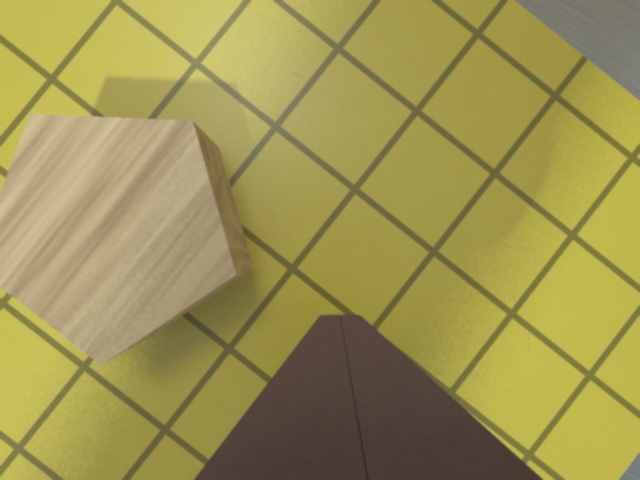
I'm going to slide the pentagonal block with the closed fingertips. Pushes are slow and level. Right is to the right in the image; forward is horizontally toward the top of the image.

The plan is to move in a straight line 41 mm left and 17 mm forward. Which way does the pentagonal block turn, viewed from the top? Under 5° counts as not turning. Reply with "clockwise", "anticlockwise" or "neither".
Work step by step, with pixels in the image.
The push goes from (339, 319) to (208, 264).
In the image, it goes mostly left.
The center of mass is at (132, 229). Projected to the push's height, it's at (124, 229).
The push's line passes through the center of mass.
Pushing left, through the center of mass, slides it with almost no turn.
Answer: neither
